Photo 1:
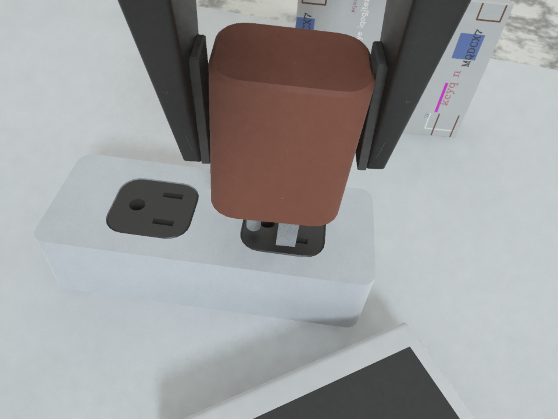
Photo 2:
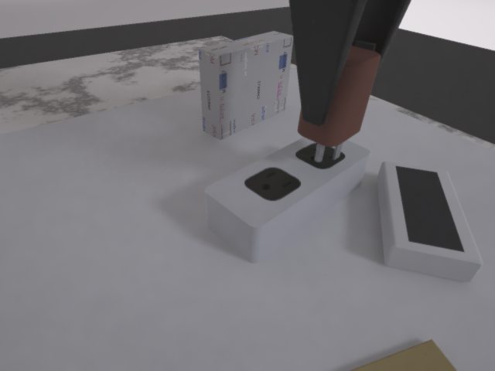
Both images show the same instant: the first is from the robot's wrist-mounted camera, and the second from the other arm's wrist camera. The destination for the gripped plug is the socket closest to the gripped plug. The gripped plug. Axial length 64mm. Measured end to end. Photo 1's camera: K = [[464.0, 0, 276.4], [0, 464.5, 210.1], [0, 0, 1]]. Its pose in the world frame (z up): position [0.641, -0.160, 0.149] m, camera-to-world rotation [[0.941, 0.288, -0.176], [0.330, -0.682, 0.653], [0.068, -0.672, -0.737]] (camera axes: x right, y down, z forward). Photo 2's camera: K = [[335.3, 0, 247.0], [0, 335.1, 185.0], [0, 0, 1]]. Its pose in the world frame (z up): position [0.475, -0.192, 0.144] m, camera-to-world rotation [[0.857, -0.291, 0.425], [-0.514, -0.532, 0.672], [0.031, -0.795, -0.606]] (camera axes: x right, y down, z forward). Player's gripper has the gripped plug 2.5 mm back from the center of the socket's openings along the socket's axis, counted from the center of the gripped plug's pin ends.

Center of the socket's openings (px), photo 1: [284, 224]
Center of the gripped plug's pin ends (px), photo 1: [270, 228]
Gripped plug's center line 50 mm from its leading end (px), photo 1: [286, 104]
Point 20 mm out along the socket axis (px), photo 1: [289, 182]
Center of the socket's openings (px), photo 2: [320, 155]
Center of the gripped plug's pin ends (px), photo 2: [323, 157]
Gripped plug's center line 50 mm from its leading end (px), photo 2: [340, 80]
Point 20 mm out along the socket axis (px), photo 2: [325, 127]
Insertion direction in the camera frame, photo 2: [-0.03, 0.80, 0.61]
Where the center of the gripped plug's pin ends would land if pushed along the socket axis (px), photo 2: [322, 160]
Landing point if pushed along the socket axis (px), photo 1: [270, 233]
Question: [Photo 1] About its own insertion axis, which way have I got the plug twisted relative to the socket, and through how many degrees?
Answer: Counterclockwise, through 4 degrees.
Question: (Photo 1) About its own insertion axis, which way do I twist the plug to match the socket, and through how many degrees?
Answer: Clockwise, through 4 degrees.
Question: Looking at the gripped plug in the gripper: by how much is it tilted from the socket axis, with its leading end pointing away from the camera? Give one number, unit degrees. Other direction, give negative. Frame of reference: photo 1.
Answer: 1
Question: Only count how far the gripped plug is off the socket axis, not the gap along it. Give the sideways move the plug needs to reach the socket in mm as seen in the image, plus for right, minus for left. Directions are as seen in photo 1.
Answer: +4.4 mm
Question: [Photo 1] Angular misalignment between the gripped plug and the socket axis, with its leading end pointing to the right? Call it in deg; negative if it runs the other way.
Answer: -1
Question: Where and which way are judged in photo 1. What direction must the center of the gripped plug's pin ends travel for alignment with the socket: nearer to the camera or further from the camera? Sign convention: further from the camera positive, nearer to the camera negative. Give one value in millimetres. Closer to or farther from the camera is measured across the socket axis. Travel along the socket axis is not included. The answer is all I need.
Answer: 4.7
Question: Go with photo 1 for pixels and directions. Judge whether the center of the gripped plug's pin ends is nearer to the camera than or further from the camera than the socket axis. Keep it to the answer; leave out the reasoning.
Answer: Nearer
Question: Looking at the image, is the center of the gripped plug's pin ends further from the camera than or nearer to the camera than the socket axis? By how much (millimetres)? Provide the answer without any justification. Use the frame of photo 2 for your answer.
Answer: Nearer, 6.2 mm
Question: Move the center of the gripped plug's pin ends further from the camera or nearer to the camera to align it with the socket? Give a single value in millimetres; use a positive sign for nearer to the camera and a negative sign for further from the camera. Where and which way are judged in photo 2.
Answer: -6.2
